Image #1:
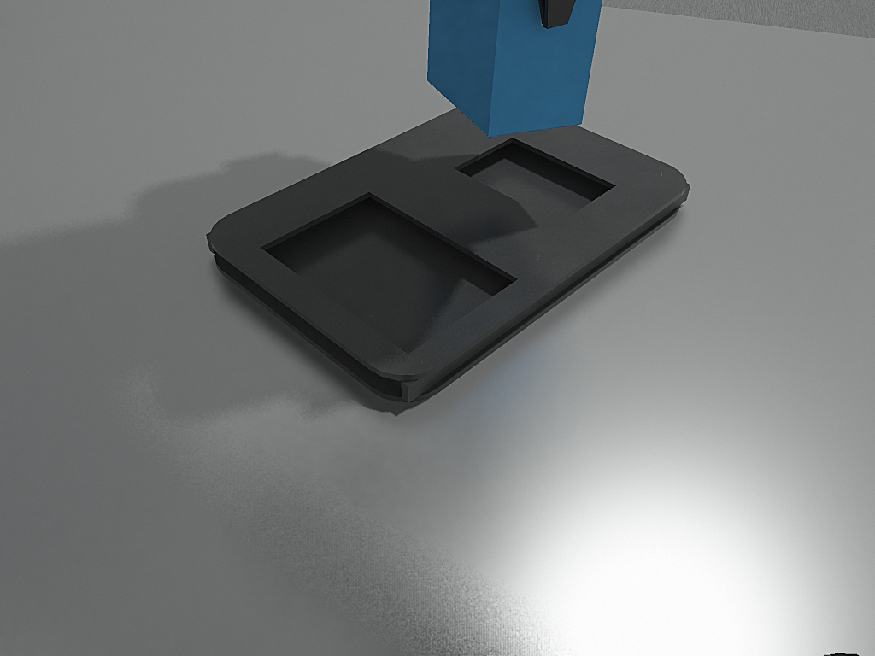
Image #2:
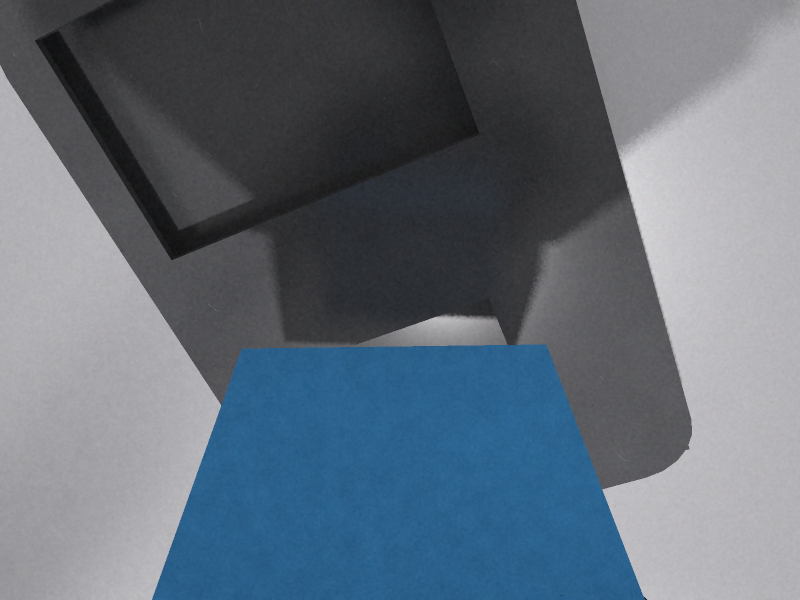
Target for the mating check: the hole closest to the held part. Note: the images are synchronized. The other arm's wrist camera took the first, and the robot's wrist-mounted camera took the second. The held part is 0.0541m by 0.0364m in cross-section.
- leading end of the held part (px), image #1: [500, 103]
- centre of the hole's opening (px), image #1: [533, 176]
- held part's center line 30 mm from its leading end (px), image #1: [508, 18]
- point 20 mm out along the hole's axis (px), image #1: [538, 132]
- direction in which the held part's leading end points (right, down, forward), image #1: [-0.04, 0.79, 0.61]
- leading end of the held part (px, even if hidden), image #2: [395, 422]
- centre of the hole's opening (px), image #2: [411, 393]
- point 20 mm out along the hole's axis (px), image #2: [409, 444]
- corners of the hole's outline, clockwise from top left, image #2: [284, 369], [488, 298], [536, 418], [346, 474]
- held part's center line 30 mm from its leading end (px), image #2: [397, 554]
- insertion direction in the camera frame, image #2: [0.05, -0.45, 0.89]
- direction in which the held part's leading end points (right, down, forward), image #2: [-0.02, -0.50, 0.87]
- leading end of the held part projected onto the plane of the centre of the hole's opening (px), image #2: [403, 329]
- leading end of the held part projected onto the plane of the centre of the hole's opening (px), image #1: [494, 188]
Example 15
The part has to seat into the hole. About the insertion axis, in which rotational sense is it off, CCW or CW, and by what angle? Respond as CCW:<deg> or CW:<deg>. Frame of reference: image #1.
CW:23
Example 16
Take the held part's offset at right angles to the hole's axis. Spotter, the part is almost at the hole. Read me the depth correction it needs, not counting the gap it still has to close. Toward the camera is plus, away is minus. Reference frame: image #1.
-11.2 mm
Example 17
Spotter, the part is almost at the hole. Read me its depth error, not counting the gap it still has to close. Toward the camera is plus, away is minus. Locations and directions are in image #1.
+11.2 mm
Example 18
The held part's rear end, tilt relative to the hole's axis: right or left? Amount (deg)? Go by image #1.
right, 1 degree
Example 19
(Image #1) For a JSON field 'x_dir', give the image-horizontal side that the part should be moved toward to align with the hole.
right
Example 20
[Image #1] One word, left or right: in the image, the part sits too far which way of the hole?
left
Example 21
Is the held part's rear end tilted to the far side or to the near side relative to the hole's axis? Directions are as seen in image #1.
far side
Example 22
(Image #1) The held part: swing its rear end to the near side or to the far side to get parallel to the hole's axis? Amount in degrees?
near side, 5 degrees
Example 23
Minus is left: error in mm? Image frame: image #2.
-3.2 mm
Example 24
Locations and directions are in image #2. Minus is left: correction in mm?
3.2 mm
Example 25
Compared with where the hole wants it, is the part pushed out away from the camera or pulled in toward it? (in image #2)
Pulled in
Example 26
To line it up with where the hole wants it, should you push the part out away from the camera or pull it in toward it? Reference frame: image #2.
Push out
